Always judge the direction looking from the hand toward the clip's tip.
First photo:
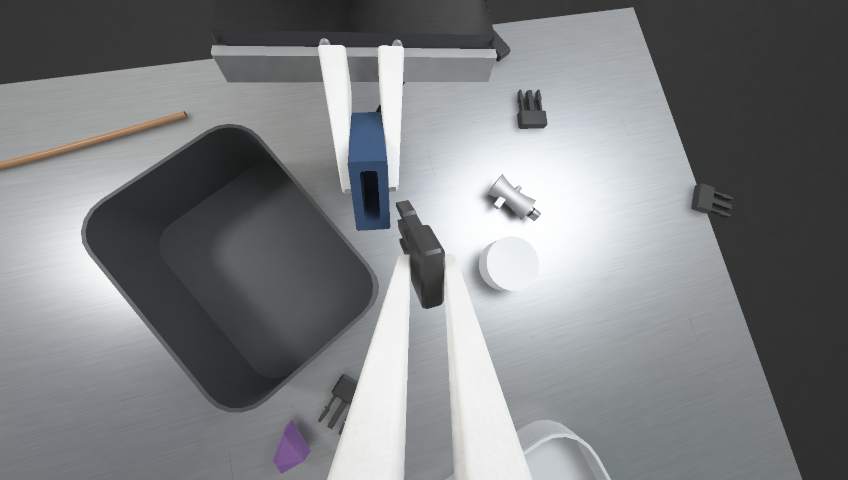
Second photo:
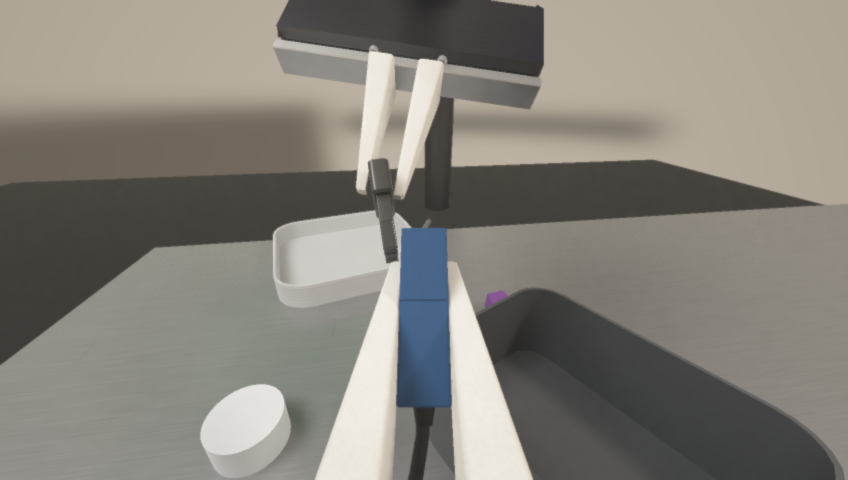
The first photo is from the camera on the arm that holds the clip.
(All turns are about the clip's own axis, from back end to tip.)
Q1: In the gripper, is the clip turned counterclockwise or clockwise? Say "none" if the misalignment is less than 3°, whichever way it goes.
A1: none
